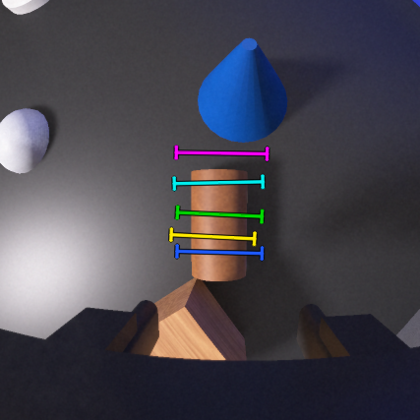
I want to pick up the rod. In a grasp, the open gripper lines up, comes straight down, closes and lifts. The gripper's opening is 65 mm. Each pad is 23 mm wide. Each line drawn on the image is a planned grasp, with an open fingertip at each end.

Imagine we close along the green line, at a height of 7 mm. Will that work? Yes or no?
Yes
